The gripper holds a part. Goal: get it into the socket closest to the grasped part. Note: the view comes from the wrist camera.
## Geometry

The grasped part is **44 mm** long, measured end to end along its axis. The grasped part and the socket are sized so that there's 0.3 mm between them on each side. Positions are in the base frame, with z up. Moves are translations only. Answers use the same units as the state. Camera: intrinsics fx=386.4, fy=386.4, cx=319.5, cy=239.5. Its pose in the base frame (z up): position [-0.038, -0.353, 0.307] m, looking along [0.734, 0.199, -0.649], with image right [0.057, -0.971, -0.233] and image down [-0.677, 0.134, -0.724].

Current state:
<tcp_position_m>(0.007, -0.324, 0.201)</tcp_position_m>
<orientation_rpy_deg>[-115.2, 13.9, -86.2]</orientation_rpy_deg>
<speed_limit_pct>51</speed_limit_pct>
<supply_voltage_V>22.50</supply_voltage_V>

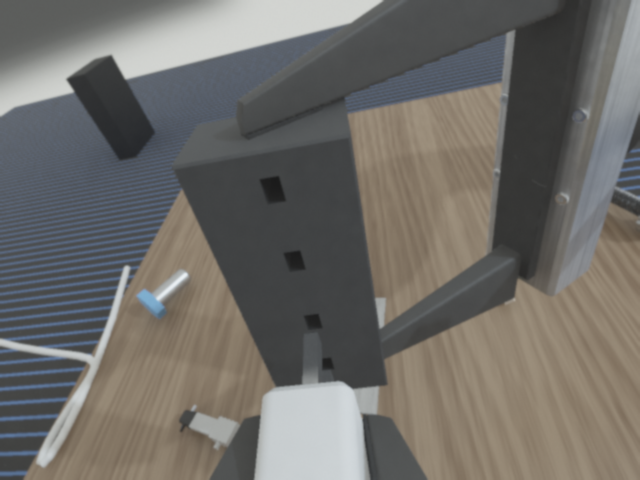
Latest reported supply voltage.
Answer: 22.50 V
